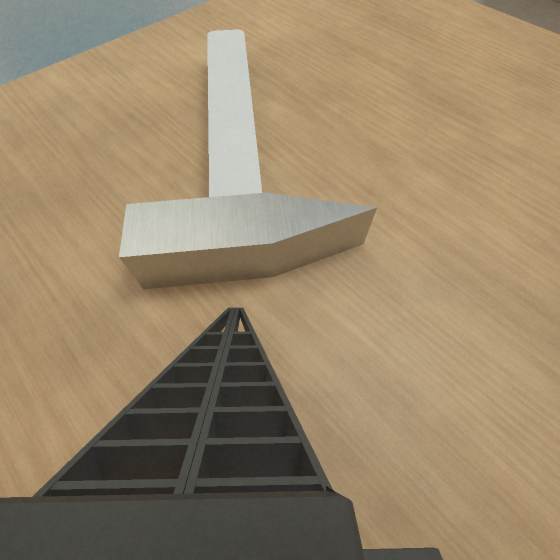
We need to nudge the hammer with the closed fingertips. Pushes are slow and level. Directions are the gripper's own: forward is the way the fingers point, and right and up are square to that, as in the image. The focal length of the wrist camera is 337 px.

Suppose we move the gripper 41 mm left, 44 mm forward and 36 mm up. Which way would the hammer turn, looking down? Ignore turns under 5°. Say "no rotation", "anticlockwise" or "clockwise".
clockwise

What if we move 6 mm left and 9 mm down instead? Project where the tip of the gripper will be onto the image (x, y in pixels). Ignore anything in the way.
(224, 330)
